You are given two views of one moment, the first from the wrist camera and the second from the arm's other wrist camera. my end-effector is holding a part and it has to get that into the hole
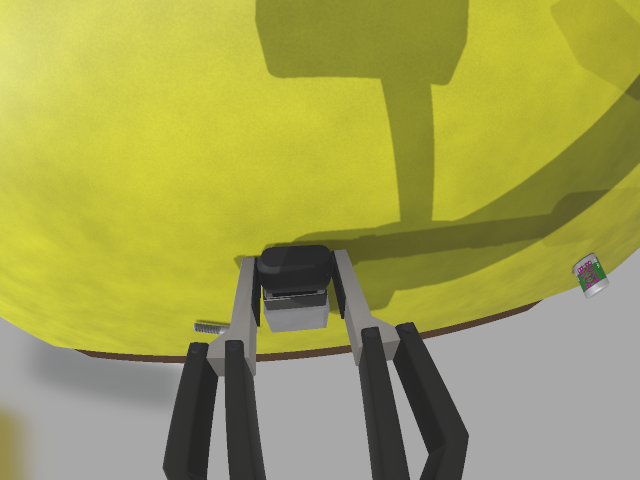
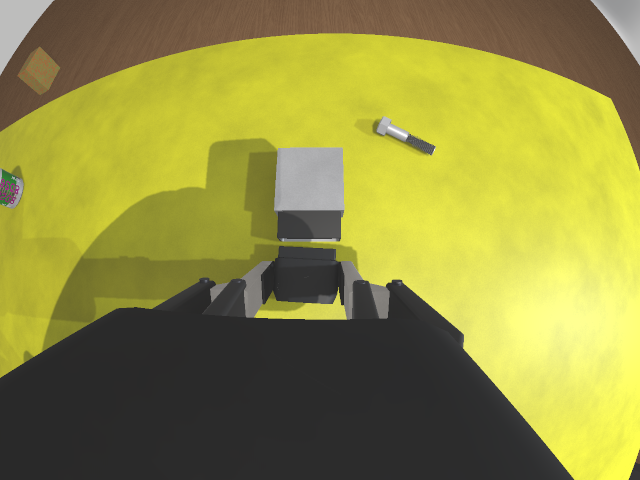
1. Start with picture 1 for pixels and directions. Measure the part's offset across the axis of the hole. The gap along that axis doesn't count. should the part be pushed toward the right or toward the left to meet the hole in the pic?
toward the left
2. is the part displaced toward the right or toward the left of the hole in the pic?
toward the right
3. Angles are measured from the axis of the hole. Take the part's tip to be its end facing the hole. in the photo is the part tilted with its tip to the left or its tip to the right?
left
